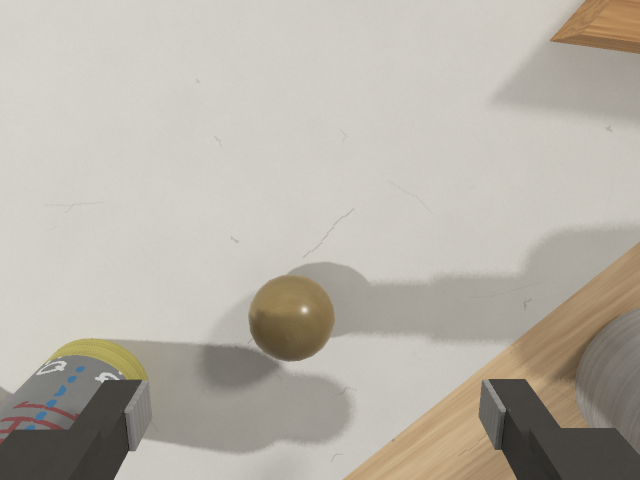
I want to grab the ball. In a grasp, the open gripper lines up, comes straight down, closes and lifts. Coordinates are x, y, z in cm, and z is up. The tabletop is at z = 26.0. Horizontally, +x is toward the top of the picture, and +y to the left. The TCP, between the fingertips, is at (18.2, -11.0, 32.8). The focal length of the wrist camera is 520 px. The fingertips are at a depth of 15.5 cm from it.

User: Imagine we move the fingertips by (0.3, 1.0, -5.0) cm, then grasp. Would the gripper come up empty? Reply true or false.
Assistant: false

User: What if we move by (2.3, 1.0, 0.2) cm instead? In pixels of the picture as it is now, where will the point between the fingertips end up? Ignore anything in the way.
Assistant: (279, 332)
